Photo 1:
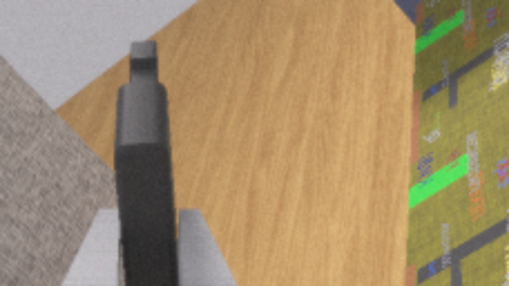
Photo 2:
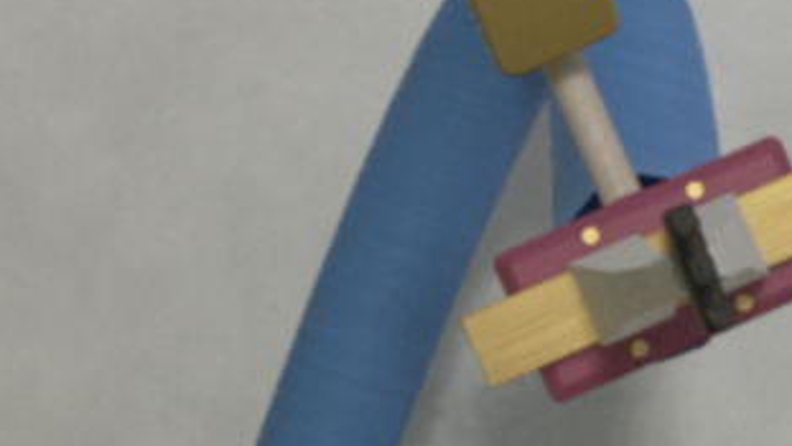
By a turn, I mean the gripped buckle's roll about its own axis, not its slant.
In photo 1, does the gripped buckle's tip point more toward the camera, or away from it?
away
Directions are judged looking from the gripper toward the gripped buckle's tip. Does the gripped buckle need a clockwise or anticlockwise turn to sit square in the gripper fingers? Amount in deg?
4° clockwise
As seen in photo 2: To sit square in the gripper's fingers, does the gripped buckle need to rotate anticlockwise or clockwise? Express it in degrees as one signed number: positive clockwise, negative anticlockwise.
-4
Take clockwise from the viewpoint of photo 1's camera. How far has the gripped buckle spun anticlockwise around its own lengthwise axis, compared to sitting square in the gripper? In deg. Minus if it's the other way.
4
